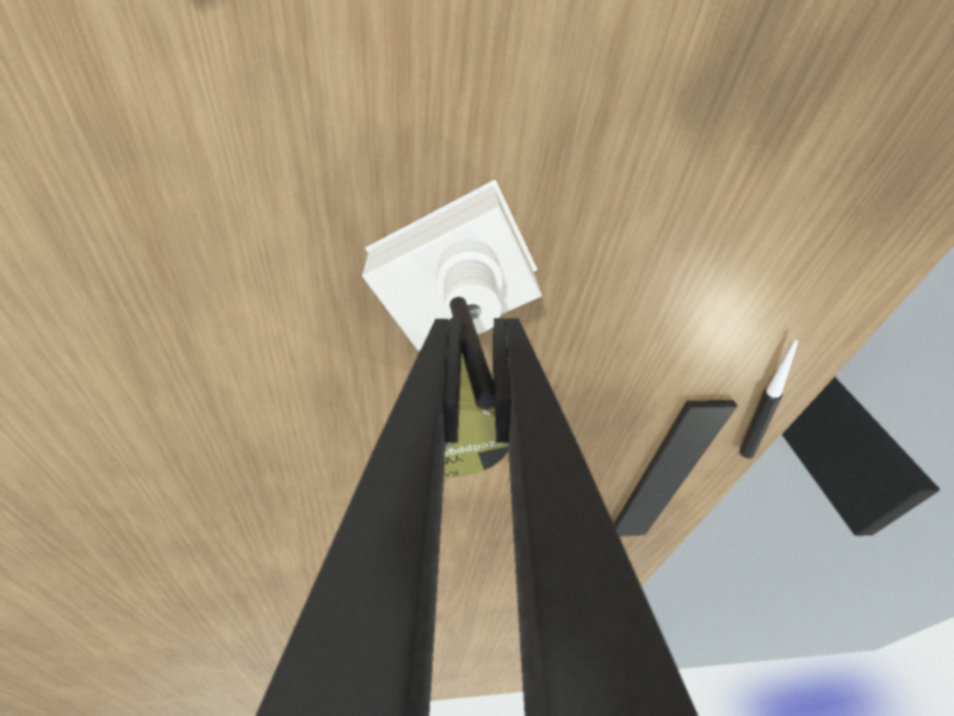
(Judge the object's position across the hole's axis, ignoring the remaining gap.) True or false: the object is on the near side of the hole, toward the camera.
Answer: True

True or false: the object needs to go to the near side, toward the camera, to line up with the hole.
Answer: False

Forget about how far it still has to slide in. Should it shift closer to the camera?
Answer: No

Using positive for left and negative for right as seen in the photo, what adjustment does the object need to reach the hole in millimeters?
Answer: -3.7 mm

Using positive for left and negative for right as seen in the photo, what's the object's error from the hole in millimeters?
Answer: +3.7 mm

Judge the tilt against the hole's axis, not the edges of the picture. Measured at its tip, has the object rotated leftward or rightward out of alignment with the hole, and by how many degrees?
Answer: Leftward, 7°

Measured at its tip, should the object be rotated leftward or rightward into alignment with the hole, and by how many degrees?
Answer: Rightward, 7°
